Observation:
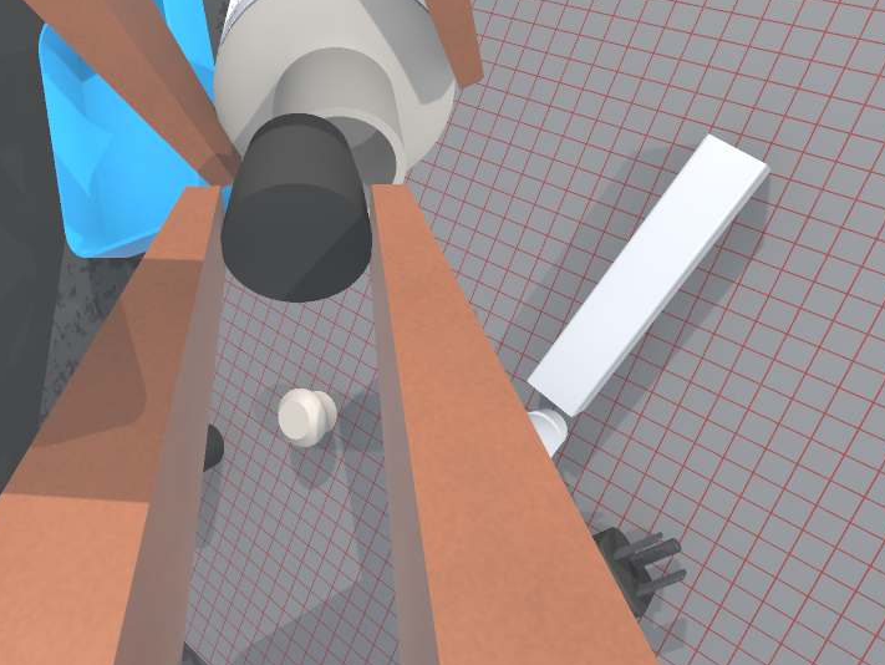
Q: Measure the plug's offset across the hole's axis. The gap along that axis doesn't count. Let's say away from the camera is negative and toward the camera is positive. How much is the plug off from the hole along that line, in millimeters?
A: +7.3 mm
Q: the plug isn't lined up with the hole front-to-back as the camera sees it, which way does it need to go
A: back, away from the camera
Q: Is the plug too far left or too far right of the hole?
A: left
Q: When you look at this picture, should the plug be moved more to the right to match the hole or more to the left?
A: right
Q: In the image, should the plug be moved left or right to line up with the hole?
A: Right
